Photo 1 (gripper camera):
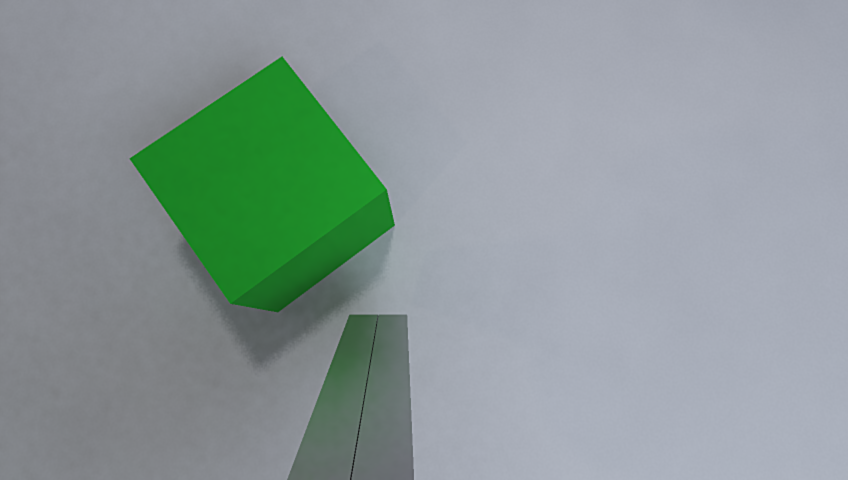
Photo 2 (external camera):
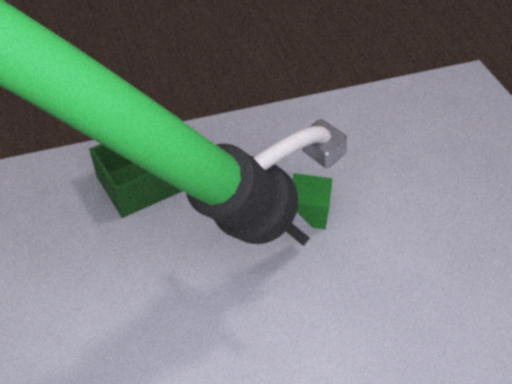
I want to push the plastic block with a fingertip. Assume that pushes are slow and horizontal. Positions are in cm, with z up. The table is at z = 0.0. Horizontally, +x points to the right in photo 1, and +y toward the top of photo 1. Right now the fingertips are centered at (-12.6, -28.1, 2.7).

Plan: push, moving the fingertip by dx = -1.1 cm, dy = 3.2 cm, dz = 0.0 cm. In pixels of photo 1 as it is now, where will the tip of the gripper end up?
(337, 206)

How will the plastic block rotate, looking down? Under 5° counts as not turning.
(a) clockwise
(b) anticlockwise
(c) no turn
b
